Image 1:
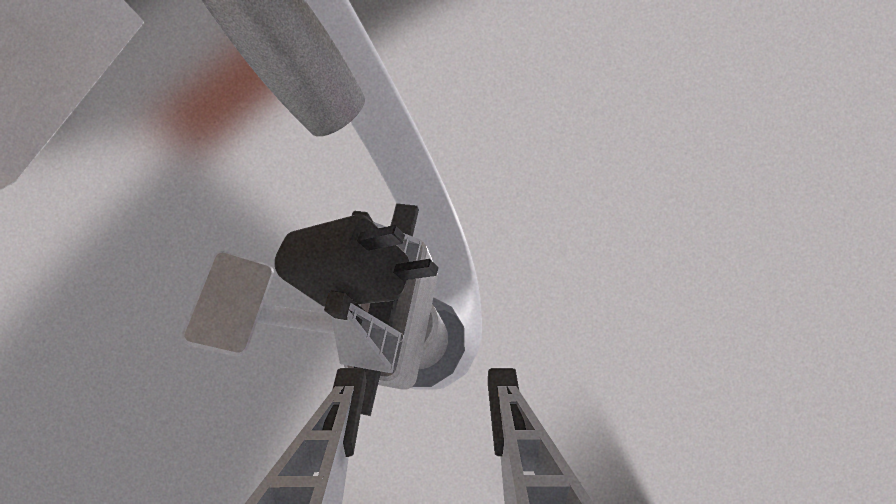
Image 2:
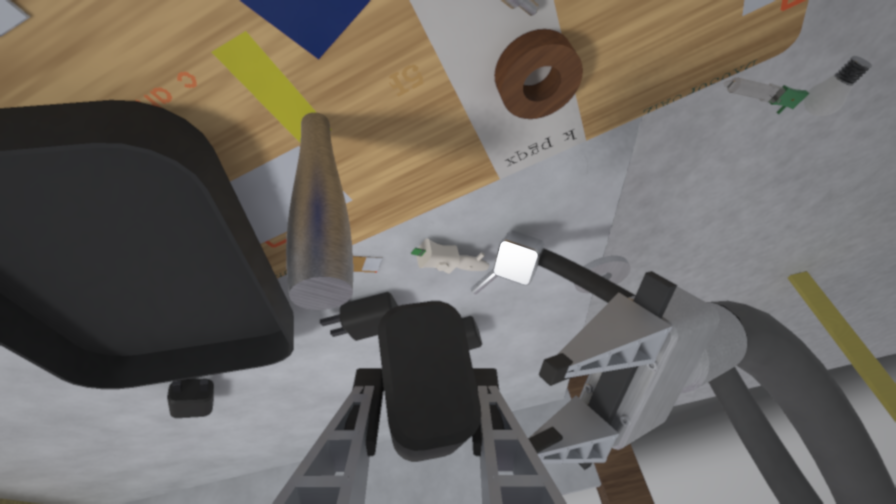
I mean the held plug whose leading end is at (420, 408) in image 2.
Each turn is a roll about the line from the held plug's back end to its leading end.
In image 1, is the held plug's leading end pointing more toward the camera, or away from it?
Toward
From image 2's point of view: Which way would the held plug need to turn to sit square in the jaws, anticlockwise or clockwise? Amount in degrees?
10° clockwise
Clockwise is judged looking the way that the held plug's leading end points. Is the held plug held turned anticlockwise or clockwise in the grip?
Anticlockwise
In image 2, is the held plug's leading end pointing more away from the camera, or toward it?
Away
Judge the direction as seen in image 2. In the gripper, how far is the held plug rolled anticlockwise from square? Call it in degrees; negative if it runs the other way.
10
